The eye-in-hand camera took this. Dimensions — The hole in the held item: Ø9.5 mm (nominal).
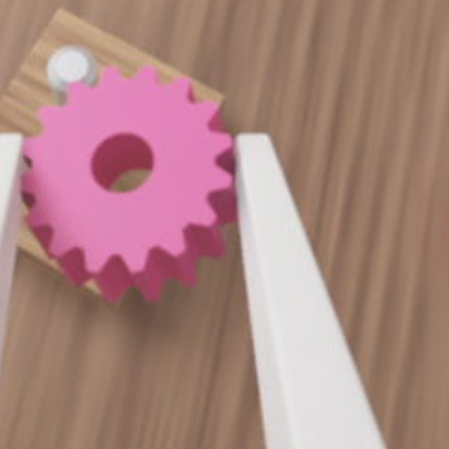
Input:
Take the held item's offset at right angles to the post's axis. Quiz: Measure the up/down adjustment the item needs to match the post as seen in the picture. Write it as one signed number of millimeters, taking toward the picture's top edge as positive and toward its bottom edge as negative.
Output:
+26.3 mm
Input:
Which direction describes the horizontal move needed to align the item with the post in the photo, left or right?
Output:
Left
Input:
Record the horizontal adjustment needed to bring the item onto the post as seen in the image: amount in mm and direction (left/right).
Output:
11.7 mm left
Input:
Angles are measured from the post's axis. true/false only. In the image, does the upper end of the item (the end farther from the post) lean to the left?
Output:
true
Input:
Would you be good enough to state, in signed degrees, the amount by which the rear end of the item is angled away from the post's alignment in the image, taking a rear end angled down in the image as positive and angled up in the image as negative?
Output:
-10.8°
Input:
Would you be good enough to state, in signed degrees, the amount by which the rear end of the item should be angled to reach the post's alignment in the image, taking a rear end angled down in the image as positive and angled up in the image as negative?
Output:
+10.8°
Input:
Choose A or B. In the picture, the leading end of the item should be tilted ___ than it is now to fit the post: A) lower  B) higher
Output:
B
